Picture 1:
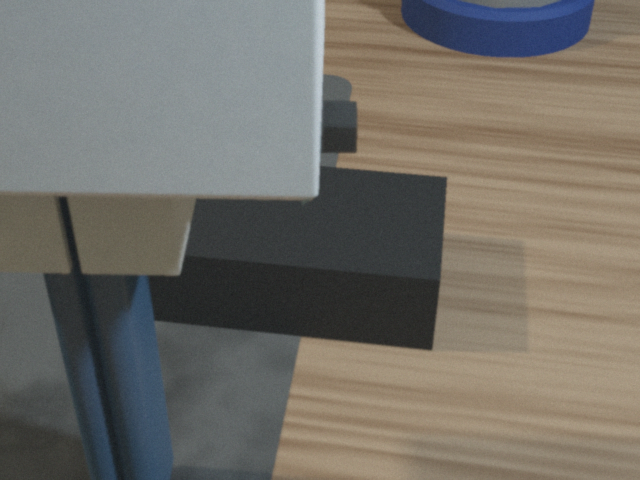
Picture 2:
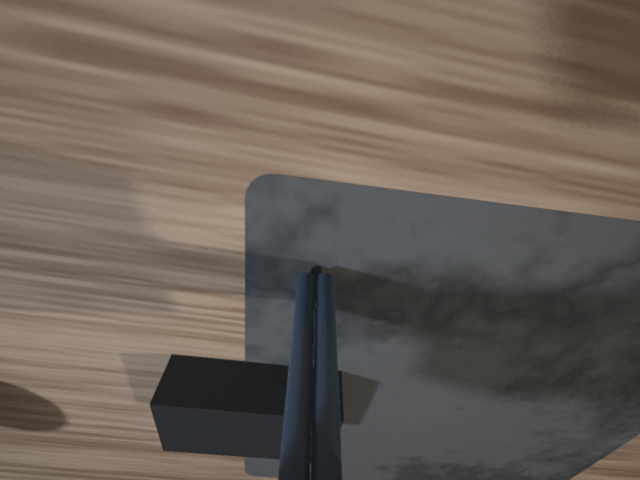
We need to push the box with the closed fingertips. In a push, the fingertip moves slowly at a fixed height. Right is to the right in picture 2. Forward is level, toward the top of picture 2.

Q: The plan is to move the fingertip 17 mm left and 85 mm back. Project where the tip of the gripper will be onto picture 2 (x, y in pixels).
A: (287, 398)

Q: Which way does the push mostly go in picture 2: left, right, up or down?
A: down

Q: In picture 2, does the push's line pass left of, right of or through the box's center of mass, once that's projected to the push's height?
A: Right of it

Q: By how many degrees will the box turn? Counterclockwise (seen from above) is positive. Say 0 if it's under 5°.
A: -30
